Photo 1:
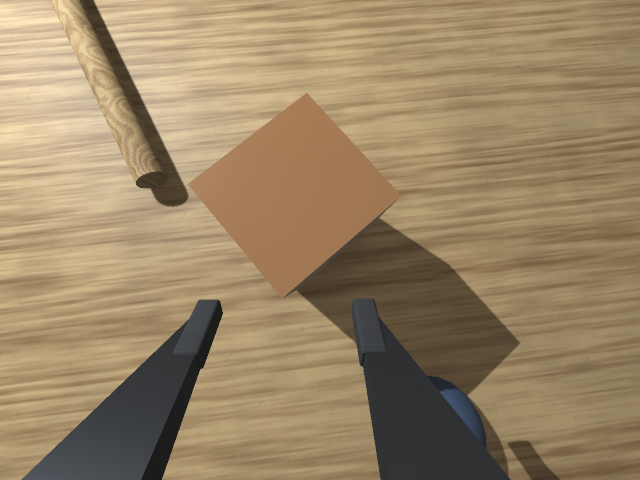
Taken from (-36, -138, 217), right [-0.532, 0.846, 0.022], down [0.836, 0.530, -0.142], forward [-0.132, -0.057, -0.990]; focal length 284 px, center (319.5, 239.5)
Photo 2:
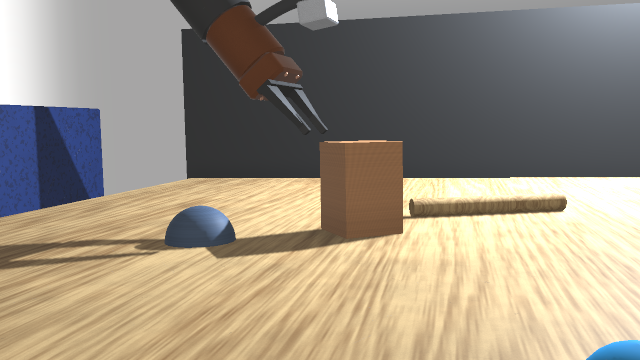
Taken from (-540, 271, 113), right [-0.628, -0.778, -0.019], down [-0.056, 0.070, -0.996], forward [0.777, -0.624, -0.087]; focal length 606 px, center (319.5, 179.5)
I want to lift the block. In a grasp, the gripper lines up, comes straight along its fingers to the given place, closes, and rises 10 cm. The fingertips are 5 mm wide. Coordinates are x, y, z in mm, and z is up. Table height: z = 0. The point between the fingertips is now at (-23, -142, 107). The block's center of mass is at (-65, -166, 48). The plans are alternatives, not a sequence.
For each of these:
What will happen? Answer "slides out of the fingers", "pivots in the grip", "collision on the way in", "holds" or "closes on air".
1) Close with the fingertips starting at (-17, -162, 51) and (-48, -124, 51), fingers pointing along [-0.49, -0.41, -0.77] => slides out of the fingers
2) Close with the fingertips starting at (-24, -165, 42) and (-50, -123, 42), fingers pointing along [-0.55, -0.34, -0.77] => slides out of the fingers
